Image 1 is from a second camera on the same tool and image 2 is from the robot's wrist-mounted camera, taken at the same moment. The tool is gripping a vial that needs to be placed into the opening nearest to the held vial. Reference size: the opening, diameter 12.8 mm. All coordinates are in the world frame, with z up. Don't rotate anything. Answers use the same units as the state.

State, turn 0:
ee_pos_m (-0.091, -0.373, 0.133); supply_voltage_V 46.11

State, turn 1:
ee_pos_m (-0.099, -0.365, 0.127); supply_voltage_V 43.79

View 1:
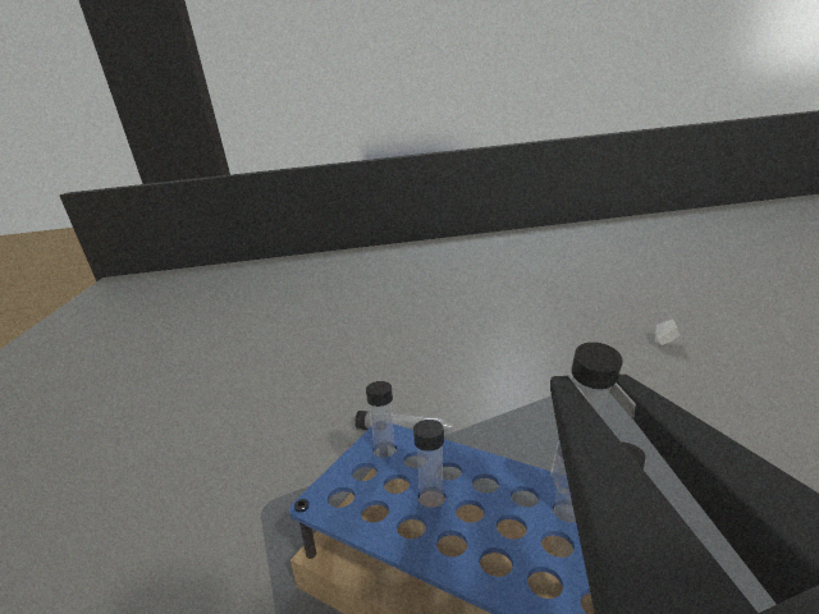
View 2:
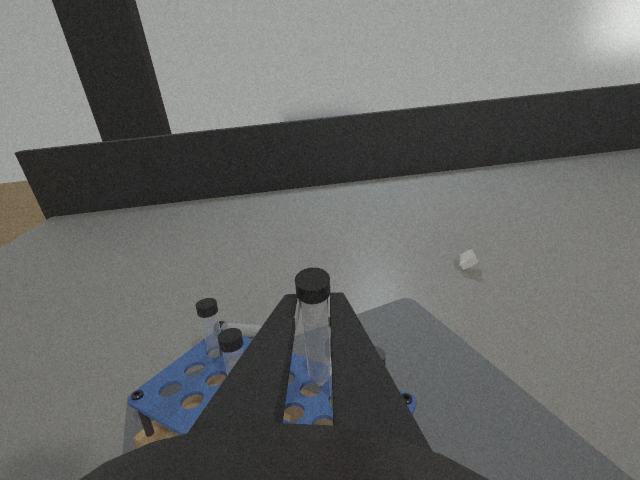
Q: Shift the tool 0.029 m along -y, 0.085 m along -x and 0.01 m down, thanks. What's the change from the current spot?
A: (-0.085, -0.029, -0.010)
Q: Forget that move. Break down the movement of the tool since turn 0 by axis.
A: (-0.008, 0.008, -0.006)
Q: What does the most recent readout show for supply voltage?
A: 43.79 V
